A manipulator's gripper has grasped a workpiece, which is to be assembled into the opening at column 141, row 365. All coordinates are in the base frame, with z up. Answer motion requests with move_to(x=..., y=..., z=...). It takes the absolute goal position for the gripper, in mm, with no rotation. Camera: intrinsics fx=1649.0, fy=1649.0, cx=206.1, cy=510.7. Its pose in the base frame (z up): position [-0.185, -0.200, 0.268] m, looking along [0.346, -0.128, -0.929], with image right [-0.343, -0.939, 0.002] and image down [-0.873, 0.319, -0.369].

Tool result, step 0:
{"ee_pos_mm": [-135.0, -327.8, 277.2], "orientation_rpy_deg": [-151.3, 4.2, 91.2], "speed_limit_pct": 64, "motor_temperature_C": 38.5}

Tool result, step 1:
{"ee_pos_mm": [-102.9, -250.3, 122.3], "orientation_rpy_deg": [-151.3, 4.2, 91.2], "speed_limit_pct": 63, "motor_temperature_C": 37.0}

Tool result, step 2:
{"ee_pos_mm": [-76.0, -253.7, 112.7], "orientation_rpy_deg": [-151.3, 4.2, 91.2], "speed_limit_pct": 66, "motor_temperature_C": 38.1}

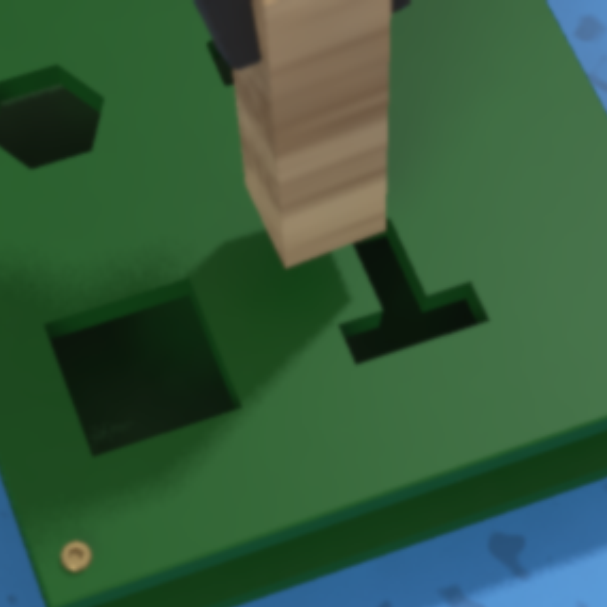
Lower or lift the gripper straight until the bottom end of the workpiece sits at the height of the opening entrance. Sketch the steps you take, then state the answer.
Now at [-76.0, -253.7, 112.7]
Move by [0.0, 0.0, -8.2]
x: -76.0 + 0.0 = -76.0
y: -253.7 + 0.0 = -253.7
z: 112.7 - 8.2 = 104.5
Final answer: move_to(x=-76.0, y=-253.7, z=104.5)
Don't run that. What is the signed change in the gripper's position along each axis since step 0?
[59.0, 74.1, -164.5]
